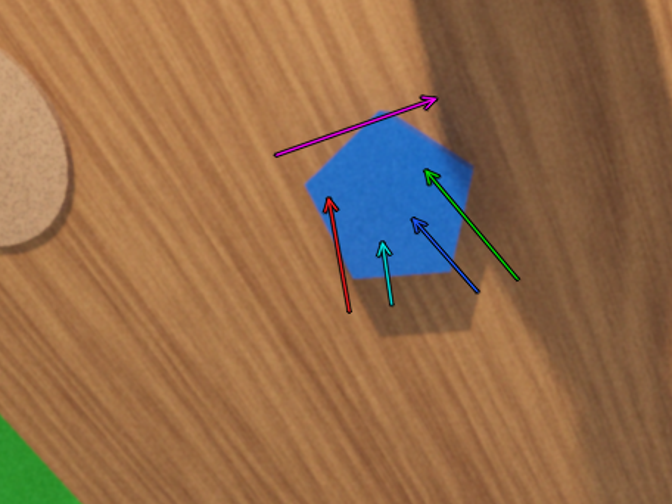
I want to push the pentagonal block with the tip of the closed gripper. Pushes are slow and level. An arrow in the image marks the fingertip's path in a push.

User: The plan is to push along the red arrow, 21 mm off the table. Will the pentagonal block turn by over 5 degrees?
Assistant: Yes.
